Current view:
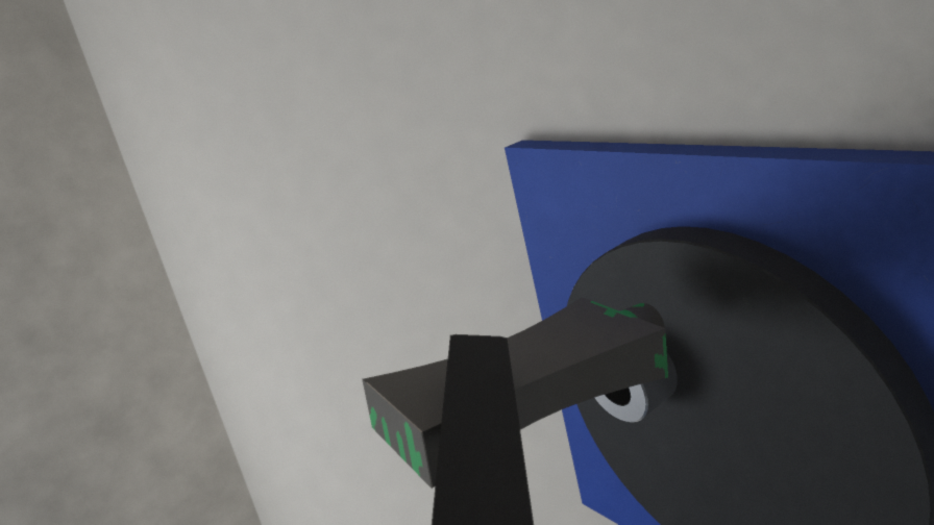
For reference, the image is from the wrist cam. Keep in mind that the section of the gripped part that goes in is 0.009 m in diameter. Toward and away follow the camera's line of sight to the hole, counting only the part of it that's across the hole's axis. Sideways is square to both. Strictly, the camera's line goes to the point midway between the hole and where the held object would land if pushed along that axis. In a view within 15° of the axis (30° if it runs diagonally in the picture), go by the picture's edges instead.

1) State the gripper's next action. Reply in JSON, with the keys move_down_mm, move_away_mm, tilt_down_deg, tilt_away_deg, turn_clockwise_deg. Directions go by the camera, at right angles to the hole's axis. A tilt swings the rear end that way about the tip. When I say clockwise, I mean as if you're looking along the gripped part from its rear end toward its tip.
{"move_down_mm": 6.4, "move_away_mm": 24.6, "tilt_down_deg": 10, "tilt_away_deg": -2, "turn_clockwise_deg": 0}

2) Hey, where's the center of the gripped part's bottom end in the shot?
(649, 323)

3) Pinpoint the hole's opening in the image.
(613, 386)

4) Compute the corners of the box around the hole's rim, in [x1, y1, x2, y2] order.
[597, 368, 630, 405]

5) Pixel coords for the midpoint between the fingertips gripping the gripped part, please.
(474, 375)

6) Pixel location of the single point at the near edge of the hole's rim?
(623, 379)

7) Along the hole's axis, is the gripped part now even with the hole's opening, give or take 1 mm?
Yes

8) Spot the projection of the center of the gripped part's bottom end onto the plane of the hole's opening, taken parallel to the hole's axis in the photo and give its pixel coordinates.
(652, 321)

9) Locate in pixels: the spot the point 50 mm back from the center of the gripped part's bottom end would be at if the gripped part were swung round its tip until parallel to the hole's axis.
(461, 454)

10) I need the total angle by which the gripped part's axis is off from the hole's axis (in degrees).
10°
